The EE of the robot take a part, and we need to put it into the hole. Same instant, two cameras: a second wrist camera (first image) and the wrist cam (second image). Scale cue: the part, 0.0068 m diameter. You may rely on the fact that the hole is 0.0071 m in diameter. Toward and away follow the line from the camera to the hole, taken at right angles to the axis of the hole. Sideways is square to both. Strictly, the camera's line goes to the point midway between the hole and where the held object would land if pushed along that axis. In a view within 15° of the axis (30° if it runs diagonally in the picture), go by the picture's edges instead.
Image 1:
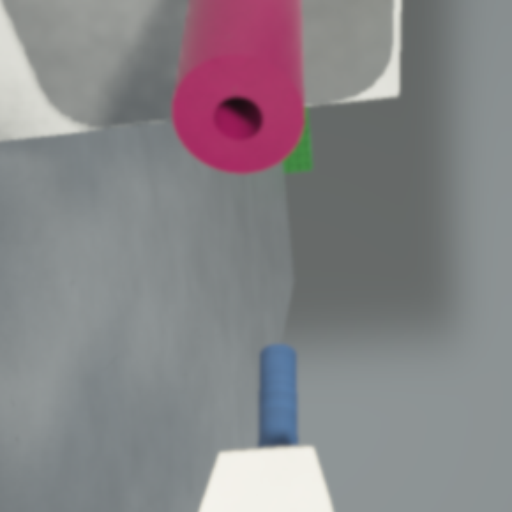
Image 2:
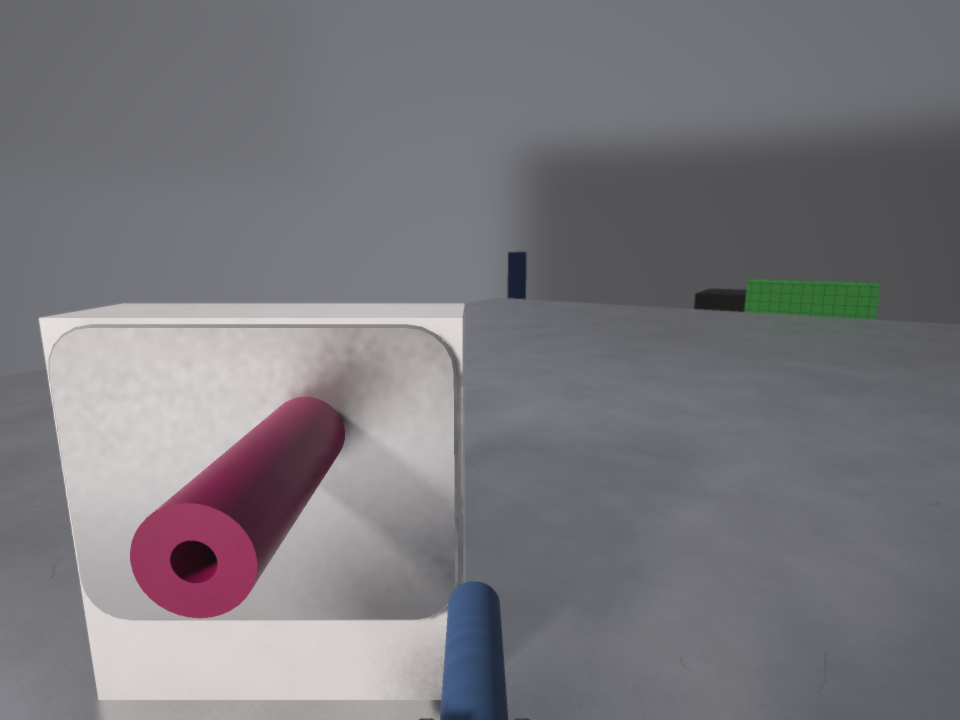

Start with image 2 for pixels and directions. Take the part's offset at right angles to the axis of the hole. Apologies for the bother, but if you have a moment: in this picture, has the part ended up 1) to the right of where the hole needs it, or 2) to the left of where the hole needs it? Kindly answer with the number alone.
1
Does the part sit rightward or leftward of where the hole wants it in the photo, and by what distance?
Rightward, 38.1 mm
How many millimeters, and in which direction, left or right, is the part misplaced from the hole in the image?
38.1 mm, right
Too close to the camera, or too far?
Too close.
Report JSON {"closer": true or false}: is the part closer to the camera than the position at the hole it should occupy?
{"closer": true}
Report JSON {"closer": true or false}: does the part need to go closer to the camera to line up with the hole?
{"closer": false}
